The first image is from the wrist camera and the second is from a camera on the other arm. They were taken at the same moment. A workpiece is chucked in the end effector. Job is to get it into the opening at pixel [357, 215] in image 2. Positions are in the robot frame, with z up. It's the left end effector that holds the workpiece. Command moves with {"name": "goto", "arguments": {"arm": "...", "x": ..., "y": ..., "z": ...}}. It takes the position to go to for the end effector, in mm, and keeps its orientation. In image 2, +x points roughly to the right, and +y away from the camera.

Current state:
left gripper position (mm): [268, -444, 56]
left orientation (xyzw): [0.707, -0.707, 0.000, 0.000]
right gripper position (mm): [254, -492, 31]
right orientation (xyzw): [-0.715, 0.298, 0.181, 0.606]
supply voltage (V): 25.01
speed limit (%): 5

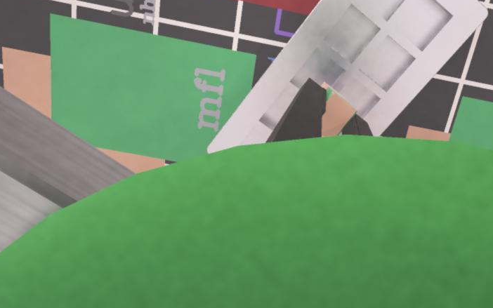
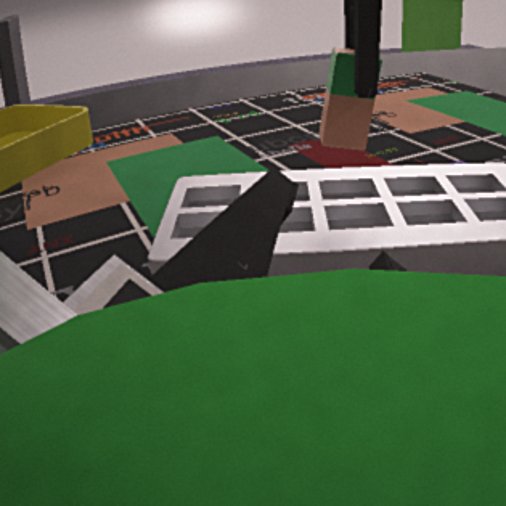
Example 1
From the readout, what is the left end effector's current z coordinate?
56
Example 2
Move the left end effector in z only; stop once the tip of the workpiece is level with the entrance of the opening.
{"name": "goto", "arguments": {"arm": "left", "x": 268, "y": -444, "z": 35}}
